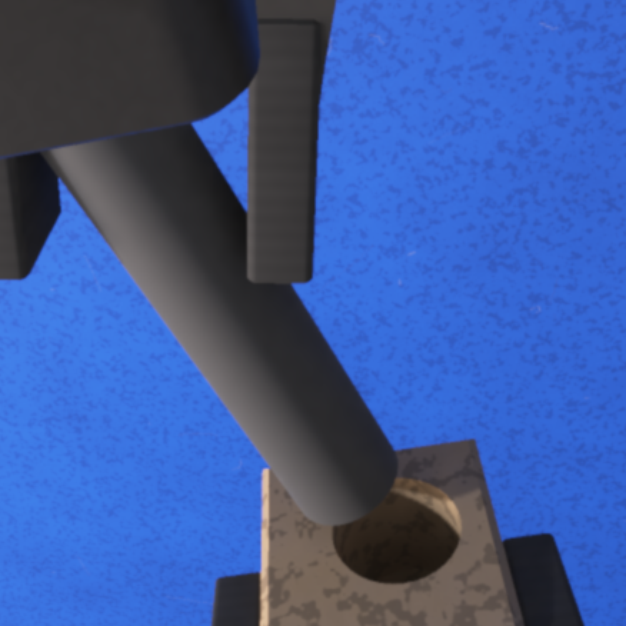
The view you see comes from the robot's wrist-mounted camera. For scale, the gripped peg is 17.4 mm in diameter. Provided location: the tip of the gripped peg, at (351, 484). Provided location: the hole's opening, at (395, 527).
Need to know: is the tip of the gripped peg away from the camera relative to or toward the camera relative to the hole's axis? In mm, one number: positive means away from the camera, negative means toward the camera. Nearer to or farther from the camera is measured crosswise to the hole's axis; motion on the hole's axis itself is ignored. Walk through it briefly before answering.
Leading end at (351, 484), hole at (395, 527)
Gap along the axis ≈ 4.3 mm
Pushed straight in, it lands at (355, 503)
Its miss has a component of 31.7 px away from the camera
Scale that way ≈ 5.1 px/mm
Offset = 31.7 / 5.1 = 6.2 mm
So: 6.2
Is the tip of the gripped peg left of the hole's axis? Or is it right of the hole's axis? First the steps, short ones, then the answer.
Leading end at (351, 484), hole at (395, 527)
Gap along the axis ≈ 4.3 mm
Pushed straight in, it lands at (355, 503)
Its miss has a component of 34.0 px left
Scale that way ≈ 6.38 px/mm
Offset = 34.0 / 6.38 = 5.3 mm
So: left
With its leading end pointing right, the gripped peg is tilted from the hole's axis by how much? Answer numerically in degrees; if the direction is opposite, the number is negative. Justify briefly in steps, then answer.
Leading end at (351, 484)
50 mm back along its center line: (192, 248)
If it were straight, that would be at (291, 218)
The difference has a component of 104.3 px left
At about 7.59 px/mm, that's 104.3 / 7.59 = 13.7 mm
Its tail end leans asin(13.7 / 50) = 16° that way, so its leading end points right
So: 16
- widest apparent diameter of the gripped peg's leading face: 87 px
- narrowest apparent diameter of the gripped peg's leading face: 62 px
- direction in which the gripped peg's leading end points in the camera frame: [0.46, 0.76, 0.46]
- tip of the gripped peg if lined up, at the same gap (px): (392, 509)
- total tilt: 16°
